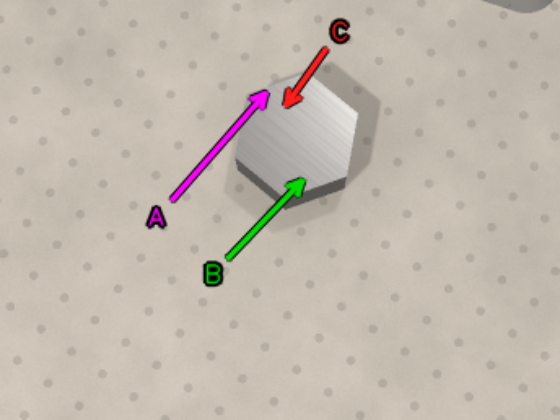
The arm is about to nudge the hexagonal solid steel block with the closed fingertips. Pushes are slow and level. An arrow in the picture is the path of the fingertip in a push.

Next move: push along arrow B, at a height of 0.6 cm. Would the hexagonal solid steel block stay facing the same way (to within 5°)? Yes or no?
No
